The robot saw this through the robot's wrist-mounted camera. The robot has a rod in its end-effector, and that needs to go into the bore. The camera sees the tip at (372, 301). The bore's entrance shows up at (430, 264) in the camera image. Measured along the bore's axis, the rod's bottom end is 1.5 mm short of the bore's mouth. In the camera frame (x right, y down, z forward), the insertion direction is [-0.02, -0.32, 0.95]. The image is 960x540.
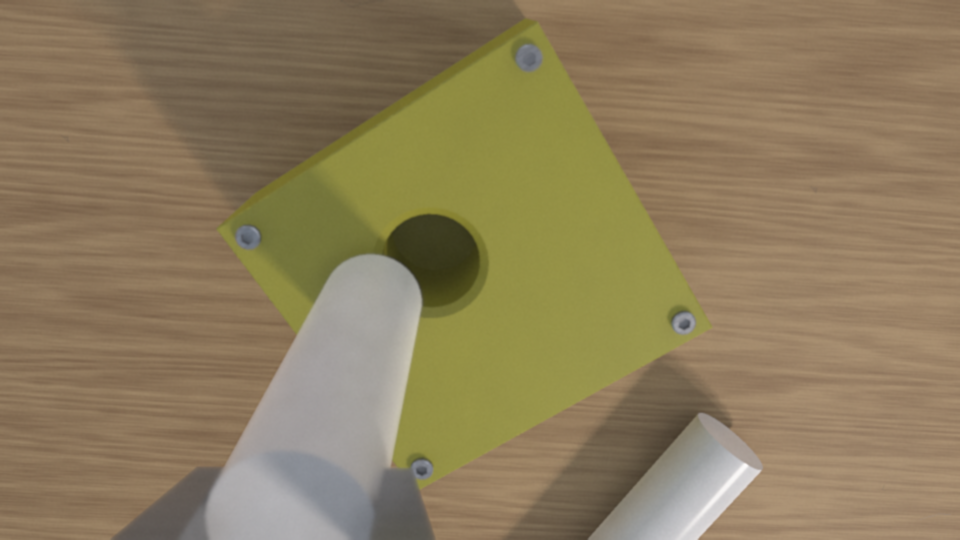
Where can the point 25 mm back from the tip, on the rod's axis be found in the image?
(357, 344)
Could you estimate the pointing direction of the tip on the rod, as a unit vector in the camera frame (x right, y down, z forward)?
[0.00, -0.32, 0.95]
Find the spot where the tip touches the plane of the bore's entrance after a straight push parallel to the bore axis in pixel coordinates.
(373, 298)
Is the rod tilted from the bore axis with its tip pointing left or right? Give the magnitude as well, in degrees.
1 degree right
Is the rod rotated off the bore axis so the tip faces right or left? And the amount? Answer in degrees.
1 degree right
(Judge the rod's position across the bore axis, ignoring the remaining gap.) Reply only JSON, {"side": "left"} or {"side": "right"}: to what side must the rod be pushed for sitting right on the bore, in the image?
{"side": "right"}
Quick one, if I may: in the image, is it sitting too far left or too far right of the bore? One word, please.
left
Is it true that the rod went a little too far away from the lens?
Yes
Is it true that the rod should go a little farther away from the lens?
No
